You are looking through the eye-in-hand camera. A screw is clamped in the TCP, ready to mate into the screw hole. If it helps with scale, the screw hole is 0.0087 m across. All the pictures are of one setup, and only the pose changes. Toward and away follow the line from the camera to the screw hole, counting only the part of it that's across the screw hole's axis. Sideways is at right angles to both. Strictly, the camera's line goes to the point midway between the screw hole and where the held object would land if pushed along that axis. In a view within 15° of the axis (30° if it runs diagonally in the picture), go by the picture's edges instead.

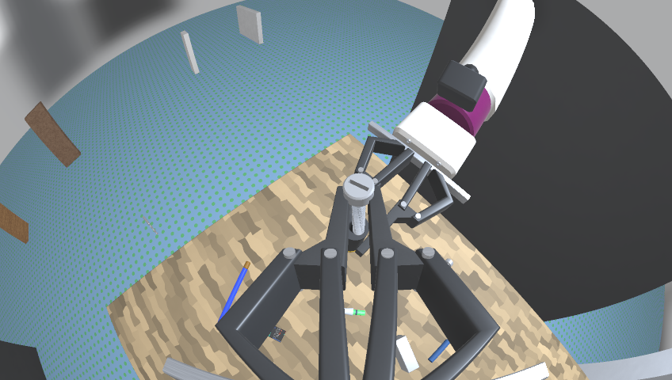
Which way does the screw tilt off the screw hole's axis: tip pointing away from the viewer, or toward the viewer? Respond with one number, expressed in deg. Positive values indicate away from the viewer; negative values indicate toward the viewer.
-2
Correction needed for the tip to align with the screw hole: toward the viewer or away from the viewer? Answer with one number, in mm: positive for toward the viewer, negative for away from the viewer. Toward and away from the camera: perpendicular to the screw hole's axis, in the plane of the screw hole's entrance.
-2.5
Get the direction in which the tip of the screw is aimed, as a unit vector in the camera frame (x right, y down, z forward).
[0.08, 0.53, 0.85]

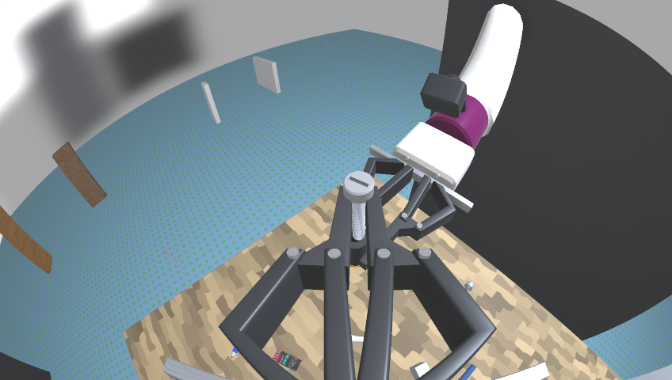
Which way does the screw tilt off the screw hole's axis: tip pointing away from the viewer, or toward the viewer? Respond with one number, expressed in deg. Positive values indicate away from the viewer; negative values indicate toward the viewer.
0
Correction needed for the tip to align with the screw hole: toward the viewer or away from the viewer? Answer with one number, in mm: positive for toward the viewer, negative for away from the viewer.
-4.7
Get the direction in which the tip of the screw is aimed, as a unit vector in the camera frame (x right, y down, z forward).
[0.08, 0.61, 0.79]

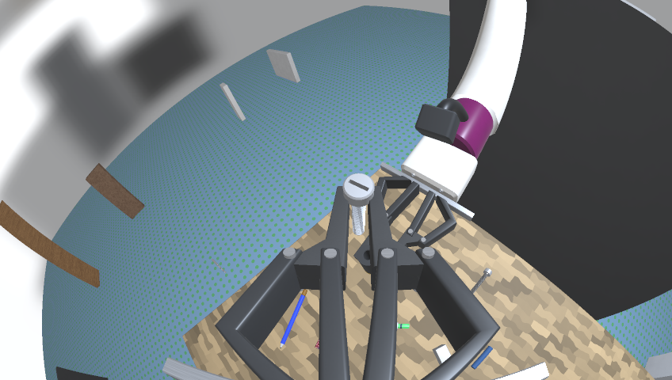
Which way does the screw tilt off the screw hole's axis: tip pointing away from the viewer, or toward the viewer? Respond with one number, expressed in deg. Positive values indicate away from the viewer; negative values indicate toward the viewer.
+4
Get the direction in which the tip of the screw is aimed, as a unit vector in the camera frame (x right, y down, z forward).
[0.08, 0.53, 0.85]

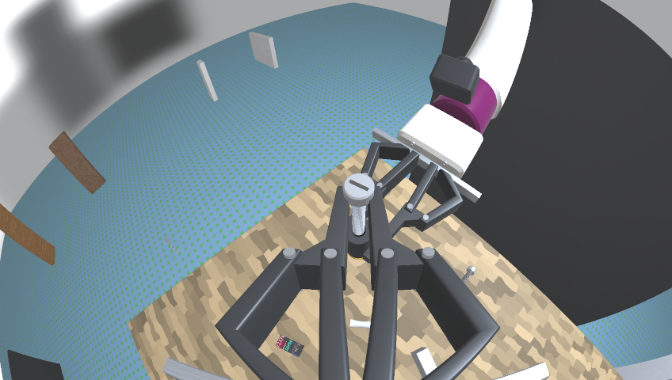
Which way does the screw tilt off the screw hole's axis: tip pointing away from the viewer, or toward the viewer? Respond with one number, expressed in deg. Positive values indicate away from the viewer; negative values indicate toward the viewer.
0
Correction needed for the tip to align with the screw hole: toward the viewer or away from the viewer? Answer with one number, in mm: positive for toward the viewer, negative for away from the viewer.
0.0
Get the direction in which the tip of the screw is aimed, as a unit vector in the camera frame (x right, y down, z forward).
[0.08, 0.53, 0.85]

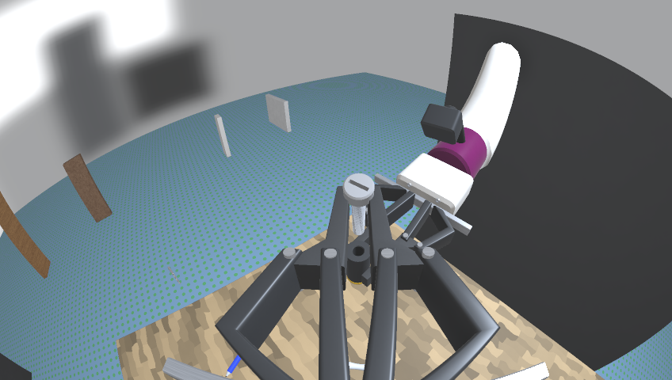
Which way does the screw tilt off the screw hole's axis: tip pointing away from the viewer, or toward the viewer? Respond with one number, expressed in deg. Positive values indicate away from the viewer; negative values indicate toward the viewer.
+17
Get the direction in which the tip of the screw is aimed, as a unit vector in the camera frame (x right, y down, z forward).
[0.08, 0.53, 0.85]
